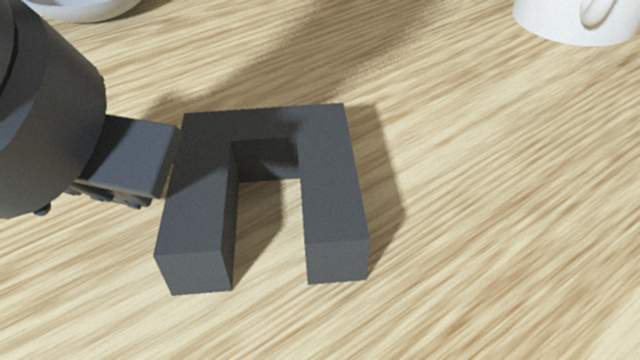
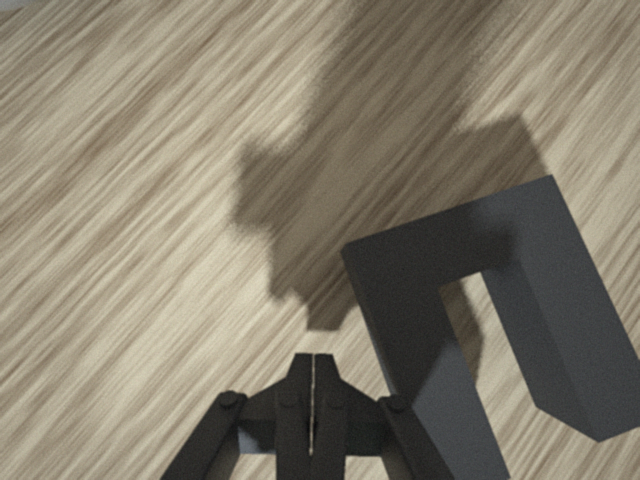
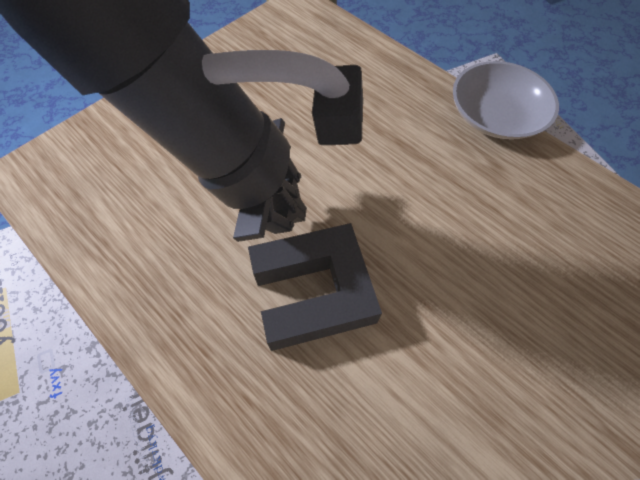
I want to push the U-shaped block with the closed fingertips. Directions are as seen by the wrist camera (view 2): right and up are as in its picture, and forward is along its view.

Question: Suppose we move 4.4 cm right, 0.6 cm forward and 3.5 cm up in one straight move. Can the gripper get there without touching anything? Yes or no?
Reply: No
